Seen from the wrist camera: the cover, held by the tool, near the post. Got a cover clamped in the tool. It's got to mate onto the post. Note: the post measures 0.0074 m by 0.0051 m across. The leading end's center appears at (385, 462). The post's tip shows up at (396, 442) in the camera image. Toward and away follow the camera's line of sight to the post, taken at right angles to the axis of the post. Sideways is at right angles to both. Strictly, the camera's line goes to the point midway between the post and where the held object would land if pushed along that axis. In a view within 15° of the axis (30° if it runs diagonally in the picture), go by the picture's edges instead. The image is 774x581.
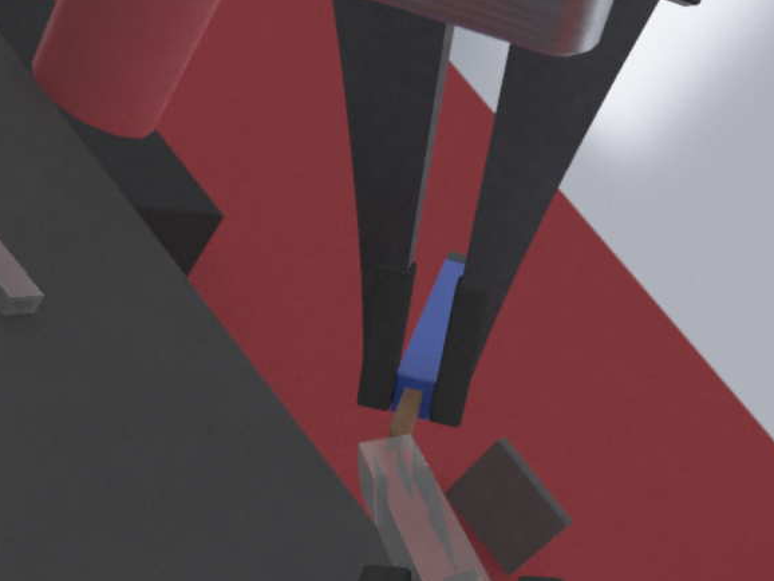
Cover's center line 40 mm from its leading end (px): (439, 575)
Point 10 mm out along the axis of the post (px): (388, 463)
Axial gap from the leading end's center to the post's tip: 15.7 mm
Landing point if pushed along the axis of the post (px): (398, 429)

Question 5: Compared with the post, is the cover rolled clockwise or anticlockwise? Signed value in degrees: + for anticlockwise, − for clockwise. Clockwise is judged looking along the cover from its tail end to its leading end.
9.5

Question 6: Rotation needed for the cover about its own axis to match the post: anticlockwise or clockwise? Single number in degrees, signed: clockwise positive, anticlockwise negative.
9.5

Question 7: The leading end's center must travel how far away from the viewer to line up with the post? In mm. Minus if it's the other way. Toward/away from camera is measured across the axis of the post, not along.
4.1

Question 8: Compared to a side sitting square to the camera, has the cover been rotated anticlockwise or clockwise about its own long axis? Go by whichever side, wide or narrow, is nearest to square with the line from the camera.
Clockwise
